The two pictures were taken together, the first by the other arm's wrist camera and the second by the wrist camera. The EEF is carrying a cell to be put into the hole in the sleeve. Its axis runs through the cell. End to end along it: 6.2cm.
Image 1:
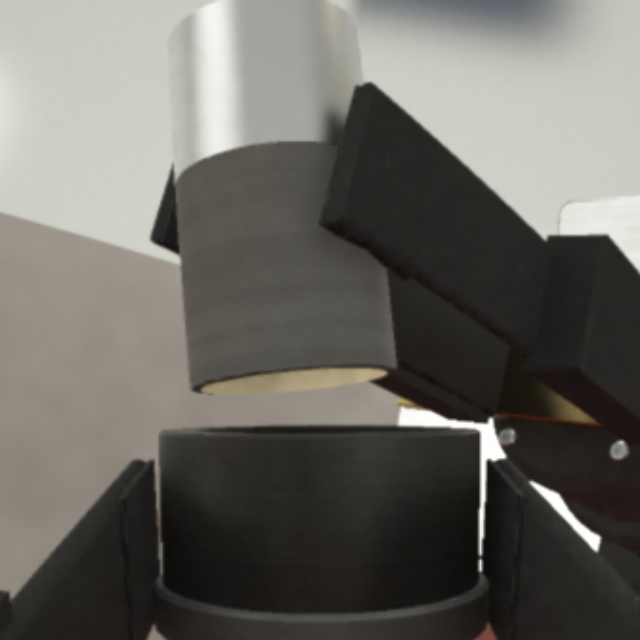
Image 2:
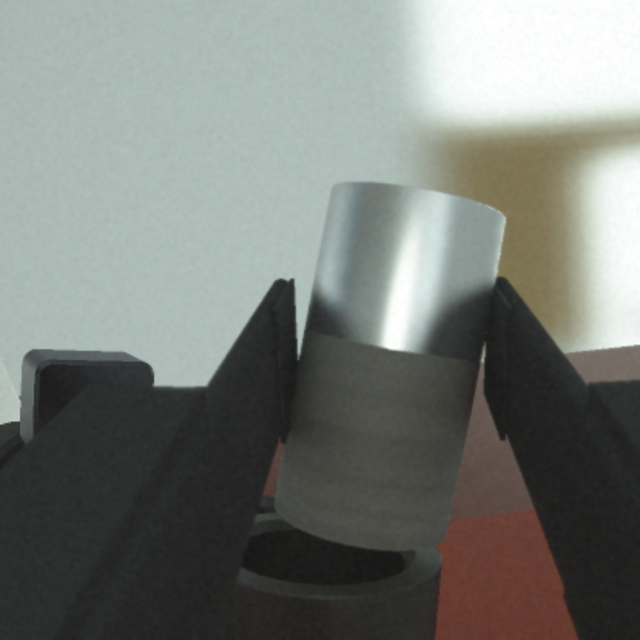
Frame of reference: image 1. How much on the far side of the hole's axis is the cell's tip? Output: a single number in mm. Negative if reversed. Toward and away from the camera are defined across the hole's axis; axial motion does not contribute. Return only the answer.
7

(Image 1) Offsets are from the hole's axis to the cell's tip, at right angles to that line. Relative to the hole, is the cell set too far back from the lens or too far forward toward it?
Too far back from the lens, 7 mm.

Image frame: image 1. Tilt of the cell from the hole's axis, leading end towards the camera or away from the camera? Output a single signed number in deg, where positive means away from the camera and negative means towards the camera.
-4.5

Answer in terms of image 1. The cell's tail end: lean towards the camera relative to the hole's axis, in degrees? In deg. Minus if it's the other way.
-4.5
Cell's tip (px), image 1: [293, 382]
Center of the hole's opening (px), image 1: [320, 428]
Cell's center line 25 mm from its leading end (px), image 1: [279, 231]
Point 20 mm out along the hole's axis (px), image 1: [319, 296]
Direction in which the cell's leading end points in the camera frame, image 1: [0.09, 1.00, 0.00]
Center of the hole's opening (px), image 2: [318, 547]
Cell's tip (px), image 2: [360, 520]
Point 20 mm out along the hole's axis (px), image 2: [323, 449]
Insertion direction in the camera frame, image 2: [-0.07, 1.00, -0.05]
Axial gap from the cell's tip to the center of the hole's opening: 7 mm
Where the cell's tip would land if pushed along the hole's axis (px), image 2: [357, 555]
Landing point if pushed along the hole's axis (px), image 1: [294, 427]

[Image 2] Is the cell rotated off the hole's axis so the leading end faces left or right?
Left
